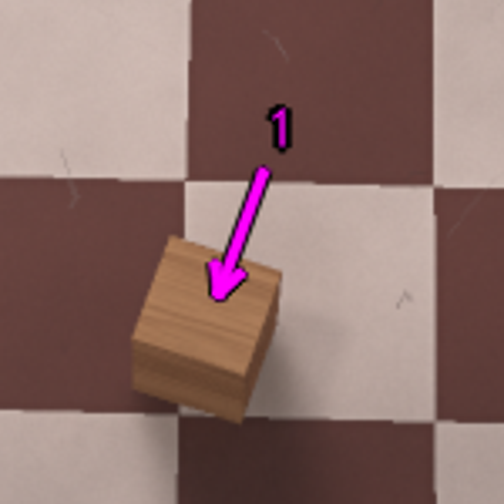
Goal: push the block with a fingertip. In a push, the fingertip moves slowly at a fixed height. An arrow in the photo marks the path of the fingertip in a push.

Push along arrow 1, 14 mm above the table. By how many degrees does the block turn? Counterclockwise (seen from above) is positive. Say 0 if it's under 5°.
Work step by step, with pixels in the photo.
The push goes from (263, 172) to (218, 294).
In the photo, it goes mostly down.
The center of mass is at (206, 331).
The push's line passes through the center of mass.
Pushing down, through the center of mass, slides it with almost no turn.
Answer: 0
